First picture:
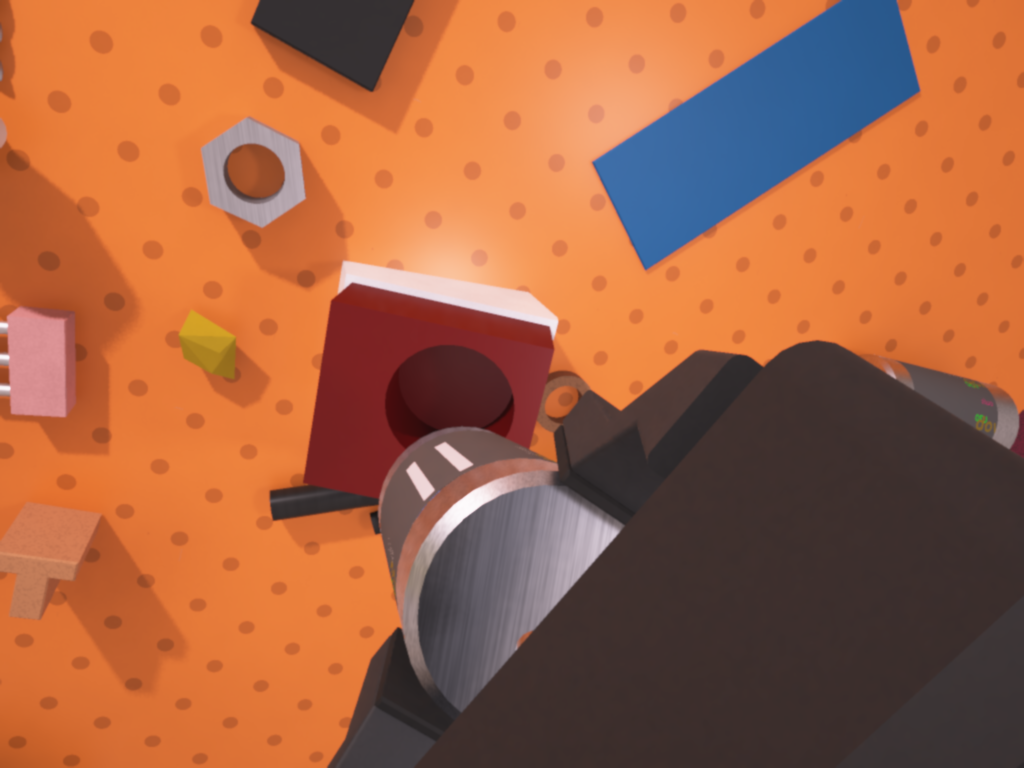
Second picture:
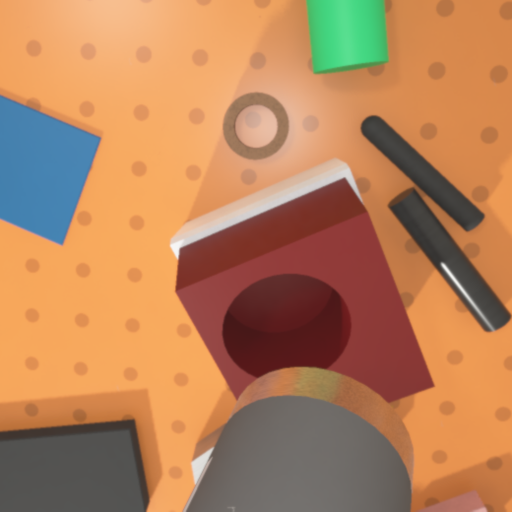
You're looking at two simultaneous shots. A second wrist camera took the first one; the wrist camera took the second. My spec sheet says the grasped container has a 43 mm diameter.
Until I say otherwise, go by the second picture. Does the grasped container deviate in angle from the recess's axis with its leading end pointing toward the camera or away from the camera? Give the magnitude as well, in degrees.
Away, 6 deg
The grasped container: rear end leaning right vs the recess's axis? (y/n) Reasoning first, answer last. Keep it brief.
Leading end at (320, 438)
20 mm back along its center line: (302, 502)
If it were straight, that would be at (336, 507)
The difference has a component of 32.5 px left
At about 4.78 px/mm, that's 32.5 / 4.78 = 6.8 mm
Its rear end leans asin(6.8 / 20) = 20° that way, so its leading end points right
=> No
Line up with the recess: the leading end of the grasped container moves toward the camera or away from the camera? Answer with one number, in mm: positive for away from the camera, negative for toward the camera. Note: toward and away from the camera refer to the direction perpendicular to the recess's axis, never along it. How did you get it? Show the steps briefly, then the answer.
The second picture: leading end at (320, 438), recess at (286, 330)
The first picture: leading end at (460, 507), recess at (449, 407)
Let g be the gap along the axis, d the offset away from the second picture's camera, and s the offset to the right in the second picture
s ≈ 2.3 mm
In the second picture it looks 26.5 mm out along the axis: 0.56 g + 0.83 d - 0.01 s = 26.5
In the first picture it looks 9.0 mm across the axis (right is positive): -0.99 d - 0.17 s = 9.0
Solving: g = 61.4 mm, d = -9.5 mm
=> 9.5
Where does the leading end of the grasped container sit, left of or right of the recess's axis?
Right
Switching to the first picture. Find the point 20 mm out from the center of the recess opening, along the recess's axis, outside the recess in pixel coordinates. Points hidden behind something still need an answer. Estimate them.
(444, 429)
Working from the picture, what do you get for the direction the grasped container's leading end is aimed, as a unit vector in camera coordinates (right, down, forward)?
[-0.22, -0.03, 0.97]
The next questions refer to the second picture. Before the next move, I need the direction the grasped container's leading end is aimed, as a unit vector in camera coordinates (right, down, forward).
[0.35, -0.39, 0.85]
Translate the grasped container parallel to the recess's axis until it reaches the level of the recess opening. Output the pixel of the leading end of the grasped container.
(288, 305)
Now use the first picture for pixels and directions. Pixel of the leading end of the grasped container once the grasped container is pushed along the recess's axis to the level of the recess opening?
(472, 423)
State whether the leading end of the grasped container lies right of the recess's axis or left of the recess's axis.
Right
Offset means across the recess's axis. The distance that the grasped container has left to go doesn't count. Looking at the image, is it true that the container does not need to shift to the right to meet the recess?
Yes
